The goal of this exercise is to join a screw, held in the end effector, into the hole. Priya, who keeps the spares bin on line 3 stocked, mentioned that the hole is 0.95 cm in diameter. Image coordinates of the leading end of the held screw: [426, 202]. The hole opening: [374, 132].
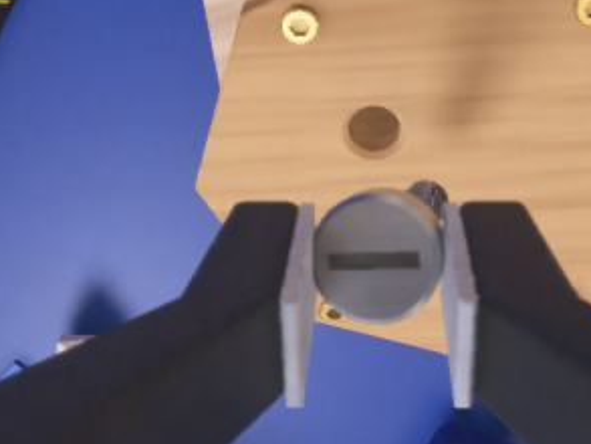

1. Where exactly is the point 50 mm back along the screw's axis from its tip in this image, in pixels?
[381, 252]
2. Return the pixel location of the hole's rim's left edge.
[347, 133]
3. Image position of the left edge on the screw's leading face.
[404, 202]
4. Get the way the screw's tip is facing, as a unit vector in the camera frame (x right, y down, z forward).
[0.19, -0.18, 0.97]
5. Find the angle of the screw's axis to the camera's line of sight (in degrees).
9°
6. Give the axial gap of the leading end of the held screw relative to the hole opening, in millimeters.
13.4 mm
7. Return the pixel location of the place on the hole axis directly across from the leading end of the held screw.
[373, 174]
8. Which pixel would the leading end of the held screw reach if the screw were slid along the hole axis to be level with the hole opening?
[424, 159]
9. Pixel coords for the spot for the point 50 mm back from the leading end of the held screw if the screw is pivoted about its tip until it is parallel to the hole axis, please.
[442, 430]
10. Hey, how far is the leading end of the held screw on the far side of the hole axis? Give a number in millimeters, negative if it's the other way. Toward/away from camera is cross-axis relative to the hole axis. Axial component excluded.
6.1
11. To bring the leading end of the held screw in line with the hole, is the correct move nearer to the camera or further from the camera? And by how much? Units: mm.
Nearer, 6.1 mm
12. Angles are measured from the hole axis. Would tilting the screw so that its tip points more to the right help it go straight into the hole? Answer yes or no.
no
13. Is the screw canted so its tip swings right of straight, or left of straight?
Right
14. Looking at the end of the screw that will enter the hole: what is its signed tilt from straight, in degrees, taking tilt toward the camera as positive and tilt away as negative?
-29°
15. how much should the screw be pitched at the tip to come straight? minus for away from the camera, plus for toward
+29°
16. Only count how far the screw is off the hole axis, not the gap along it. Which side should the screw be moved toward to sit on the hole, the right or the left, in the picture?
left
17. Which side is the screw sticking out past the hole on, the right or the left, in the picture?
right
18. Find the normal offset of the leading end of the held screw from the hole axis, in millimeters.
10.8 mm
